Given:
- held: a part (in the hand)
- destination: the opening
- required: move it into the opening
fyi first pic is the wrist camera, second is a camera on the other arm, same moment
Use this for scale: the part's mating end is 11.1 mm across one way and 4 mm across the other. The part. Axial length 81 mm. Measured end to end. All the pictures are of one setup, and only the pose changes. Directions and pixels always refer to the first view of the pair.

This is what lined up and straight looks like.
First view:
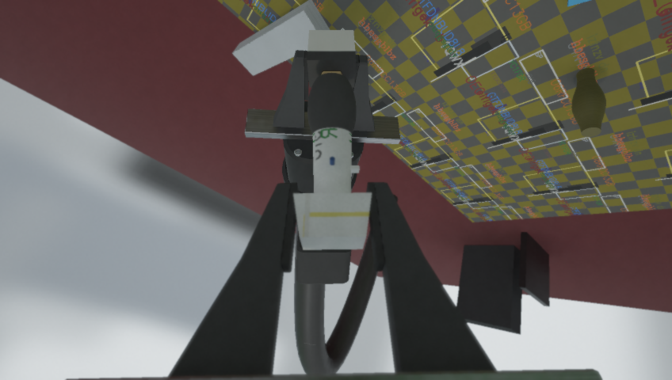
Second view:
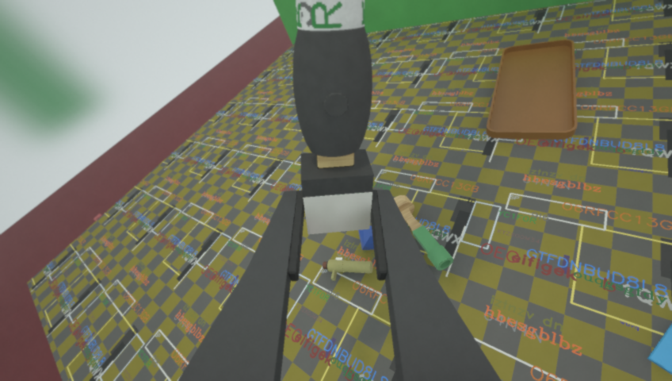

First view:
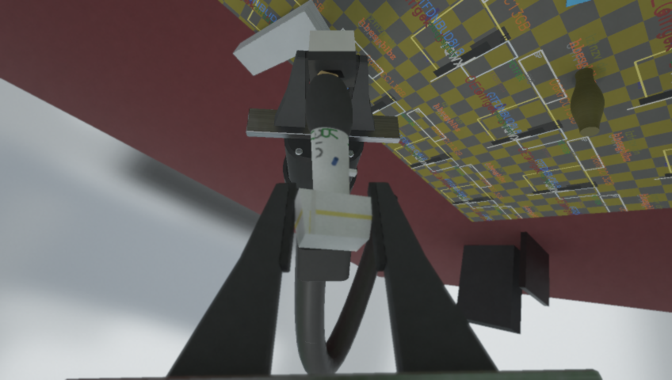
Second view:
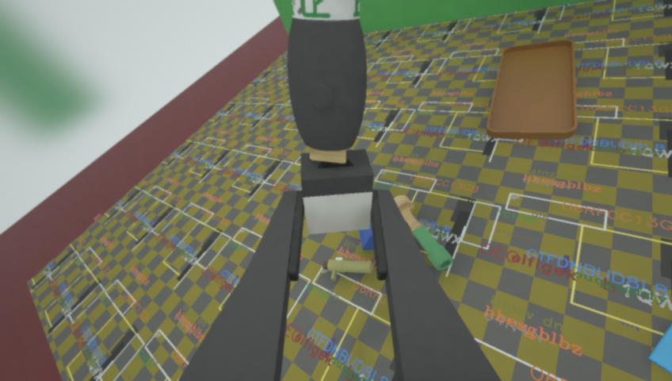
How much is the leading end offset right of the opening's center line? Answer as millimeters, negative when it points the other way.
-1.9
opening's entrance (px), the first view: [332, 74]
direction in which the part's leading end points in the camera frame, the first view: [-0.04, -0.85, 0.53]

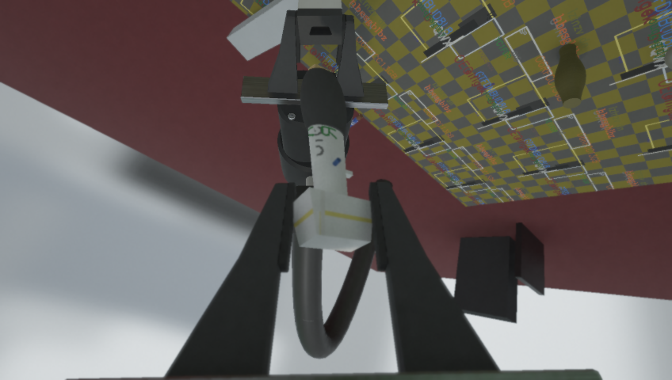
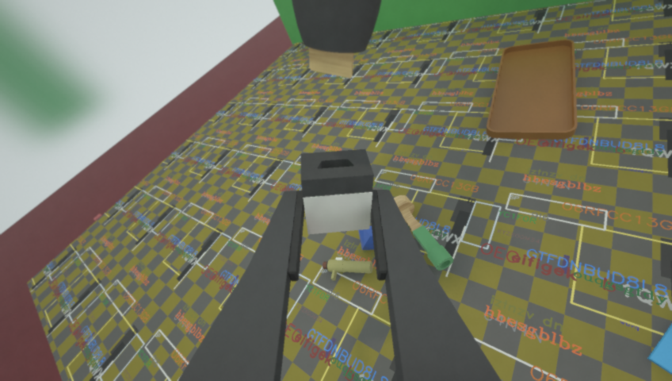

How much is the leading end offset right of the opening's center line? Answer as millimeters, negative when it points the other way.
+0.1
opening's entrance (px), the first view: [320, 30]
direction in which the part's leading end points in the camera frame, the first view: [-0.08, -0.87, 0.48]

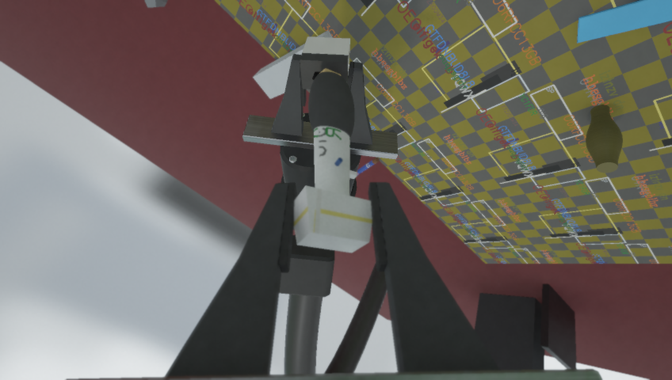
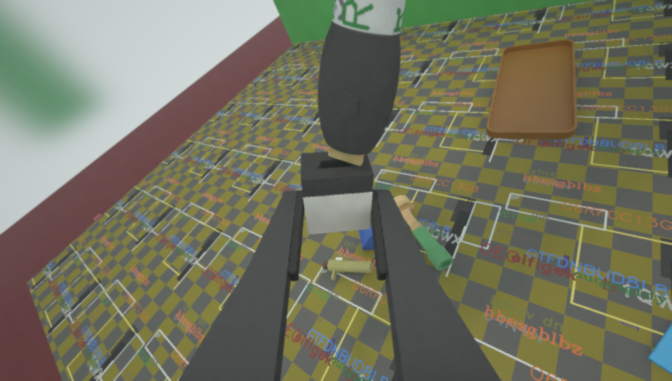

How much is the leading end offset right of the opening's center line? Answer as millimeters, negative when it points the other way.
+3.3
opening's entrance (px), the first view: [324, 76]
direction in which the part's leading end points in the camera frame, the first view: [-0.02, -0.85, 0.52]

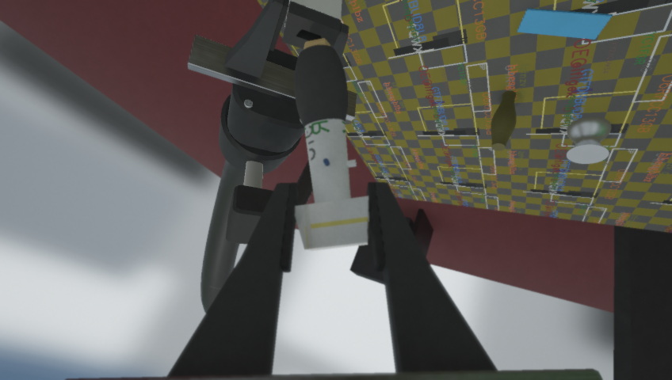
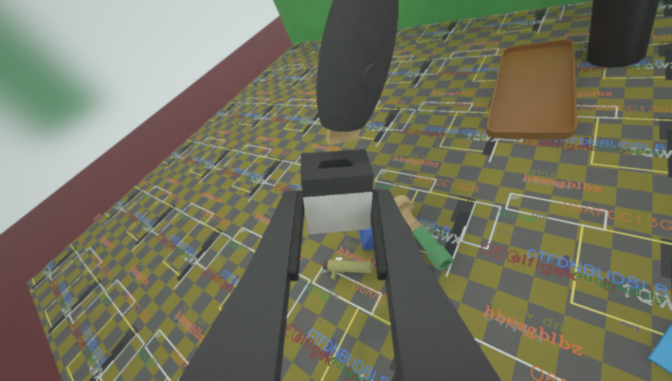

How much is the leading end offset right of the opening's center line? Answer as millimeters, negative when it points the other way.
+2.6
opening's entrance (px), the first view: [310, 36]
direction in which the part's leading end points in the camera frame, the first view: [-0.11, -0.96, 0.27]
